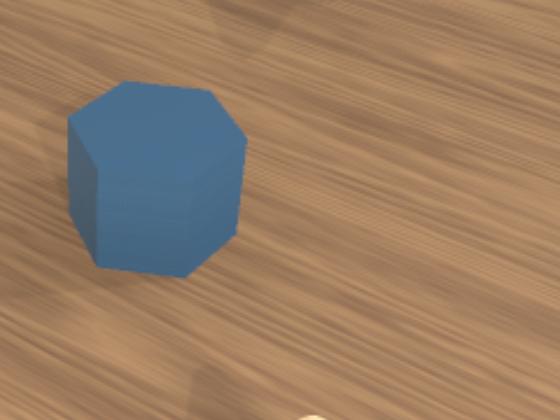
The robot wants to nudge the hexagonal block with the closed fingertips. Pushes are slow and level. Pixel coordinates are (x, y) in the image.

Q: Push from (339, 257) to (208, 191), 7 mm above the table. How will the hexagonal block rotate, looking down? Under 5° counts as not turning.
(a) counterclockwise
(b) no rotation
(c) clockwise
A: a
